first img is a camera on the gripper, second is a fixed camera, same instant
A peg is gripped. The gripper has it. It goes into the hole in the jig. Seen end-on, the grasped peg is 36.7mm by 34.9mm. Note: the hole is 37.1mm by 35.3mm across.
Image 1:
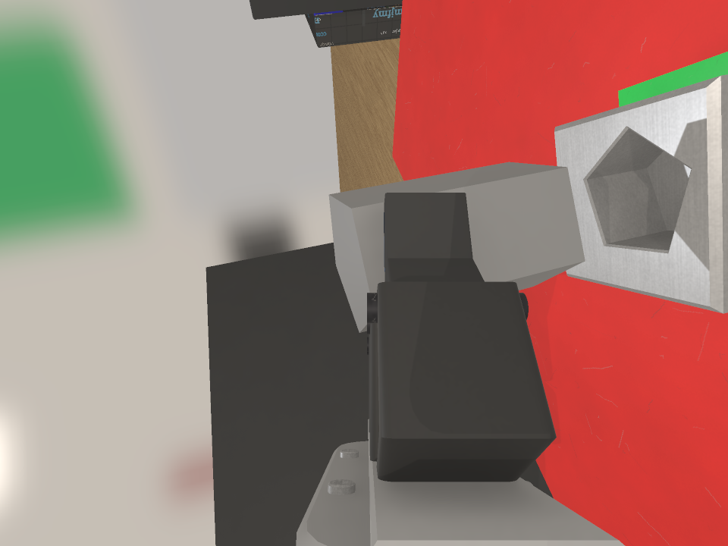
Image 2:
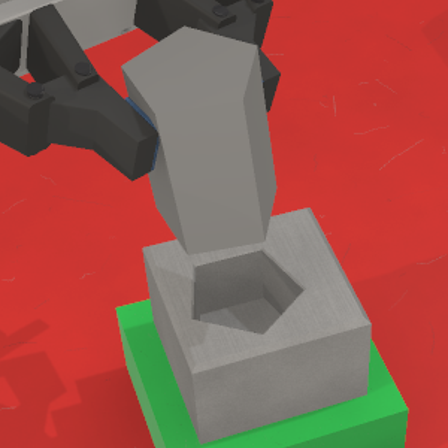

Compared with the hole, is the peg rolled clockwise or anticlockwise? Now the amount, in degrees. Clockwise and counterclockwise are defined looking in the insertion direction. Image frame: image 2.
anticlockwise, 26°
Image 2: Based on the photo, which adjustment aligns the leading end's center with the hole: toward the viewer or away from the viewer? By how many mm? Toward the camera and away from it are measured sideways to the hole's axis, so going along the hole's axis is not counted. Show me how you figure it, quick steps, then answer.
Image 2: leading end at [219, 211], hole at [243, 289]
Image 1: leading end at [534, 222], hole at [630, 195]
Let g be the gap along the axis, d the offset away from image 2's camera, and s the offset to the right in image 2
s ≈ -5.6 mm
In image 2 it looks 23.9 mm out along the axis: 0.68 g + 0.74 d + 0.01 s = 23.9
In image 1 it looks 1.9 mm across the axis (down is positive): 0.93 d - 0.38 s = 1.9
Solving: g = 35.5 mm, d = -0.2 mm
So: away, 0.2 mm
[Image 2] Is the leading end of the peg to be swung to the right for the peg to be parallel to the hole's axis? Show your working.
Leading end at [219, 211]
50 mm back along its center line: [194, 79]
If it were straight, that would be at [208, 76]
The difference has a component of 15.0 px to the left
At about 3.78 px/mm, that's 15.0 / 3.78 = 4.0 mm
Its back end leans asin(4.0 / 50) = 5° that way, so its leading end points to the right
So: no
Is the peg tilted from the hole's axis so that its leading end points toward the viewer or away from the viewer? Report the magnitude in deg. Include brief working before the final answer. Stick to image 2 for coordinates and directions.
Leading end at [219, 211]
50 mm back along its center line: [194, 79]
If it were straight, that would be at [208, 76]
The difference has a component of 1.8 px toward the viewer
At about 2.33 px/mm, that's 1.8 / 2.33 = 0.8 mm
Its back end leans asin(0.8 / 50) = 1° that way, so its leading end points away from the viewer
So: away, 1°
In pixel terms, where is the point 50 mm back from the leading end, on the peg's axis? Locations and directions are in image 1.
[361, 261]
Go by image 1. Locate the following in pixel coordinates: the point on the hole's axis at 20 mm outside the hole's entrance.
[571, 207]
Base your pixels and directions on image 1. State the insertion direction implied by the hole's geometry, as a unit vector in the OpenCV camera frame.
[0.97, -0.20, 0.15]
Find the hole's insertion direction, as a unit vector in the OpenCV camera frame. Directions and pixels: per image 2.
[-0.07, 0.64, 0.76]
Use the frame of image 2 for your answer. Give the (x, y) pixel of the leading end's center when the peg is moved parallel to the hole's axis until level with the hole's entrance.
[226, 291]
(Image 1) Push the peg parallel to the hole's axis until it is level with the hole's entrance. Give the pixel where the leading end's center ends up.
[645, 199]
